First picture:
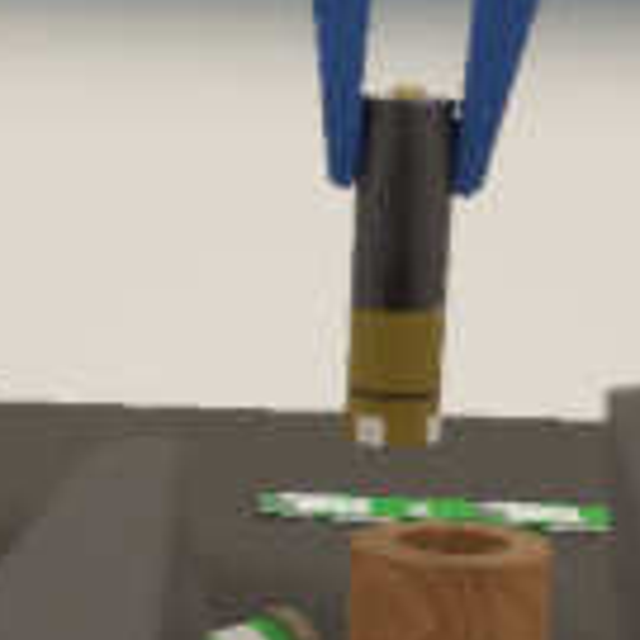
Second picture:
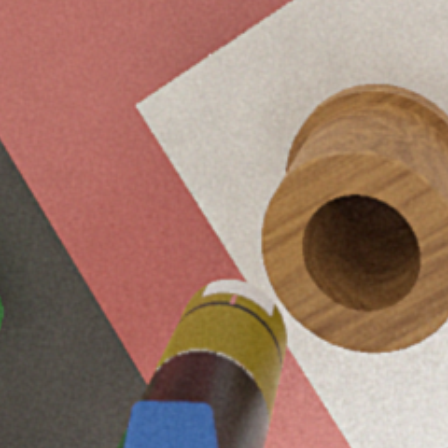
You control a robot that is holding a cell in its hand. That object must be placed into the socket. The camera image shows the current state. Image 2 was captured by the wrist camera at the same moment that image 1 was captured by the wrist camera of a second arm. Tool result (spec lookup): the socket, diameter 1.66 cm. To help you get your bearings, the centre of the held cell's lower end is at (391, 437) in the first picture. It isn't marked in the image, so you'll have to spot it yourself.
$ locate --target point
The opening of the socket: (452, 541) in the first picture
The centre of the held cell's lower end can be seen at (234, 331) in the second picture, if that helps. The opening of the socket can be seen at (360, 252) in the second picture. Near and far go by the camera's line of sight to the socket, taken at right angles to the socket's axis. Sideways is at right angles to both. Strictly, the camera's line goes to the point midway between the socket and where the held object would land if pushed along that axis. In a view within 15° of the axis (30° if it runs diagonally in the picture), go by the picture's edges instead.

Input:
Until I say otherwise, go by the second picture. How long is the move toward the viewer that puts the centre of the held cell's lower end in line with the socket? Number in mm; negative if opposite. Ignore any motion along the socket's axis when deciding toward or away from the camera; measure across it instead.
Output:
13

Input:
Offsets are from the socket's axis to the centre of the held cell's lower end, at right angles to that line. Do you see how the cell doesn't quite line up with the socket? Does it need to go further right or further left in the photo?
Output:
It needs to go further right.

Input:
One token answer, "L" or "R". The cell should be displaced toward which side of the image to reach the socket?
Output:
R

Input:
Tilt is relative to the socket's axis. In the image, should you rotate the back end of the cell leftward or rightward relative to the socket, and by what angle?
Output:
Leftward, 4°
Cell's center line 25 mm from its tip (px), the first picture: (399, 271)
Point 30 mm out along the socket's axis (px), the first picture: (463, 332)
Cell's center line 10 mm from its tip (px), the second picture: (221, 368)
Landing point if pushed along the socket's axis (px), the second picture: (253, 294)
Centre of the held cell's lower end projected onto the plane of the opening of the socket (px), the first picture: (387, 516)

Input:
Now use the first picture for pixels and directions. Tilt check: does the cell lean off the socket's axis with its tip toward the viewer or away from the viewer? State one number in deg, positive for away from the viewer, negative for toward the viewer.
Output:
4

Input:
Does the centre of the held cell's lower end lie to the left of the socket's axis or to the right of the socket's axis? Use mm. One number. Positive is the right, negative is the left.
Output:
-10

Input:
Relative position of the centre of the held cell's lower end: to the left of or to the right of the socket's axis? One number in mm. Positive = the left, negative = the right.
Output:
10
